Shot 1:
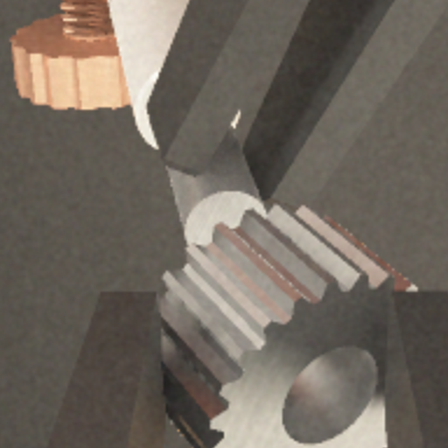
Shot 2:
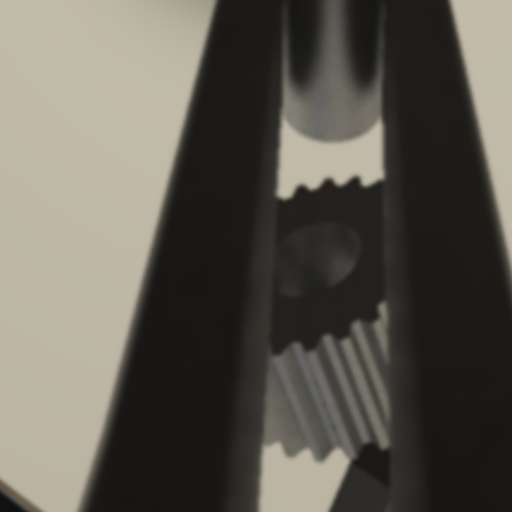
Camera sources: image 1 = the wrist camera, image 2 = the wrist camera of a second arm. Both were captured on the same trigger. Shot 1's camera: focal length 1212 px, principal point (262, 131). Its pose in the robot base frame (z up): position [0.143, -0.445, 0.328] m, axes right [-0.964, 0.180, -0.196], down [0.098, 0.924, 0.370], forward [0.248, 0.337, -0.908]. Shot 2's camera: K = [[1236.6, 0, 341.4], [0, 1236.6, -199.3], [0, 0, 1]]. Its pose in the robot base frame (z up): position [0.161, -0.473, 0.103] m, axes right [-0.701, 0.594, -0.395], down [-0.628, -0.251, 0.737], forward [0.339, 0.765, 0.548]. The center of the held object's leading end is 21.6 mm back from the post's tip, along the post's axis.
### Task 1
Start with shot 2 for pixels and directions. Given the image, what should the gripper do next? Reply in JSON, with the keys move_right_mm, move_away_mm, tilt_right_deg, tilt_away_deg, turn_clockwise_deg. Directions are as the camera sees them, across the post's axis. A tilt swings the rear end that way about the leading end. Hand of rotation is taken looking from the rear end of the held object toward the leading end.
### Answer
{"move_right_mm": 1.9, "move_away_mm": 1.4, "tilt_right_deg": -17, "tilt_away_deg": 10, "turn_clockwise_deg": 0}
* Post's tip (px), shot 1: (226, 227)
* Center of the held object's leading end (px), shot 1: (251, 316)
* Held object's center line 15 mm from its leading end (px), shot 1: (329, 394)
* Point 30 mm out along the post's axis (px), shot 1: (276, 380)
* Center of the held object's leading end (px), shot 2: (312, 258)
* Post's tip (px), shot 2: (332, 105)
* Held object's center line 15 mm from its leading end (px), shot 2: (350, 358)
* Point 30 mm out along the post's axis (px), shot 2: (328, 297)
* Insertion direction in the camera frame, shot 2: [0.02, -0.86, -0.50]
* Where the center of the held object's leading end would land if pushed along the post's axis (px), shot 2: (313, 115)
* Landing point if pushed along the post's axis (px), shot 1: (218, 213)
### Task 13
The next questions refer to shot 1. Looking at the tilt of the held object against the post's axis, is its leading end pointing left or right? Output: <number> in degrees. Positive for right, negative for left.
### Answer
-19
